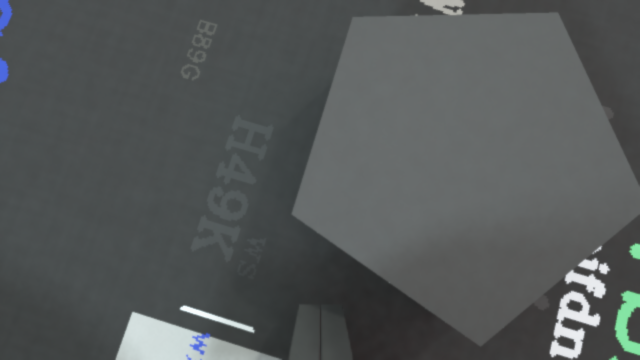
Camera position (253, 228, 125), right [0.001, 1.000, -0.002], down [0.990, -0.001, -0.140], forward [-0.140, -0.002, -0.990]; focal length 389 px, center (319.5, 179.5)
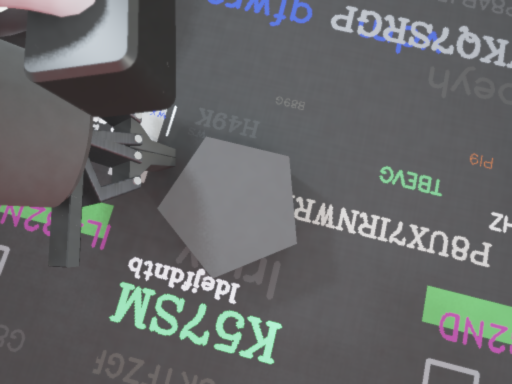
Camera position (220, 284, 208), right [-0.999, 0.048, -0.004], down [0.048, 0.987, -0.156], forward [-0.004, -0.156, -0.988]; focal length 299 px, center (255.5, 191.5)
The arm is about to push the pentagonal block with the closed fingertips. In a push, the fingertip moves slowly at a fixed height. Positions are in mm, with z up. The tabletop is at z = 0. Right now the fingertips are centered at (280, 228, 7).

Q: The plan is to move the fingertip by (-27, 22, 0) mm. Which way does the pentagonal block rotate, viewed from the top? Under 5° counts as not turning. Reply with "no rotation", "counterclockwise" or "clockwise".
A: no rotation
